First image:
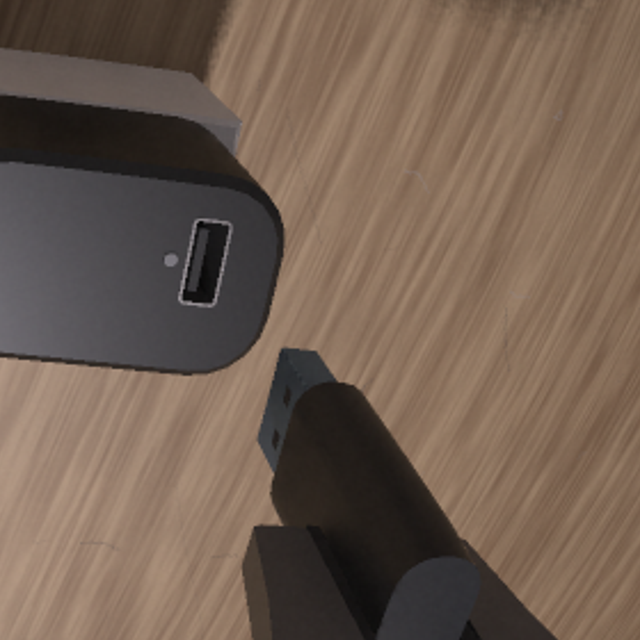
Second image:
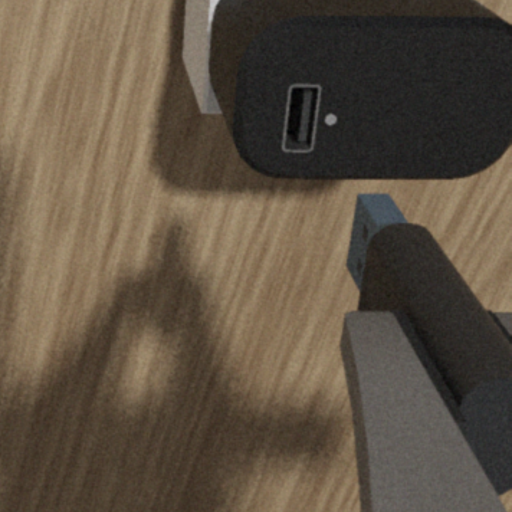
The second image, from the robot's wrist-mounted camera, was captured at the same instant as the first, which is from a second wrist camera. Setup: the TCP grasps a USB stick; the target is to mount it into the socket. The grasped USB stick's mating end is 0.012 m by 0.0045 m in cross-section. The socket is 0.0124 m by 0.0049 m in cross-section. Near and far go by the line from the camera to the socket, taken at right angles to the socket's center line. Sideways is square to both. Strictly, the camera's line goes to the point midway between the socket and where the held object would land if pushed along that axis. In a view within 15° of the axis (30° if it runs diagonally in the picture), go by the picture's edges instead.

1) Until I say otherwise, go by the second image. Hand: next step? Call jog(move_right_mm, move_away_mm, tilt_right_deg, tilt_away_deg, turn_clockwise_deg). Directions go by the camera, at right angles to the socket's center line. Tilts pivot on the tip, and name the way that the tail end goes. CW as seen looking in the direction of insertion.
jog(0.0, 0.0, 0, 0, 0)

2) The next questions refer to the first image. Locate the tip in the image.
(286, 395)

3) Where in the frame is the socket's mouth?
(205, 263)

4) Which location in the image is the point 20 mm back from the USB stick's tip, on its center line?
(340, 489)

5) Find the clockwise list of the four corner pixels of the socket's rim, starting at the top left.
(197, 220), (230, 224), (212, 304), (180, 300)

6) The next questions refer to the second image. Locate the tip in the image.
(366, 230)

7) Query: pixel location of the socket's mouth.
(301, 118)

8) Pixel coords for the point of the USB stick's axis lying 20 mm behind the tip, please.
(414, 310)

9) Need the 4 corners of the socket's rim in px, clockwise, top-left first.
(291, 86), (319, 86), (310, 149), (284, 149)

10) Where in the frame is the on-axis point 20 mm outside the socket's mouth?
(329, 166)

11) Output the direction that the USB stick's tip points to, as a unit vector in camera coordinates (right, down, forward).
[0.01, -0.44, 0.90]

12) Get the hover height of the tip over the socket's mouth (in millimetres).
41

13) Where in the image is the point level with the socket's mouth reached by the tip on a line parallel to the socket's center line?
(301, 118)

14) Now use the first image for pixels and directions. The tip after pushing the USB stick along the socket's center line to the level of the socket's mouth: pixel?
(205, 263)
